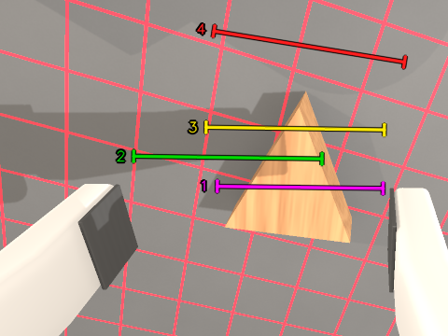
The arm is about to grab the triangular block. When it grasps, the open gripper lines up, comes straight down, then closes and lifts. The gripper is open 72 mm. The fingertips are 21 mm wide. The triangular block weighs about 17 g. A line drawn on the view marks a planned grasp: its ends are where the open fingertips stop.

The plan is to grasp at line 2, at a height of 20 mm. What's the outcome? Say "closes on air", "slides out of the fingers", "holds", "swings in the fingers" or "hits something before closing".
closes on air
